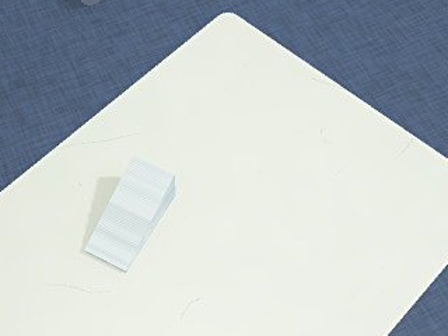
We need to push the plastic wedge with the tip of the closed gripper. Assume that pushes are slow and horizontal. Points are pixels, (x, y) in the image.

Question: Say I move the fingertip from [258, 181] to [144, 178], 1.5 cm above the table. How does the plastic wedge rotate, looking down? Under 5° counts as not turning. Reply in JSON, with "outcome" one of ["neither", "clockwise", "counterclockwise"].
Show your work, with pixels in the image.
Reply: In the image, it goes mostly left.
The center of mass is at [136, 206]. Projected to the push's height, it's at [135, 199].
The push's line passes above the center of mass.
Pushing left, above the center of mass, turns it counterclockwise.
Answer: {"outcome": "counterclockwise"}
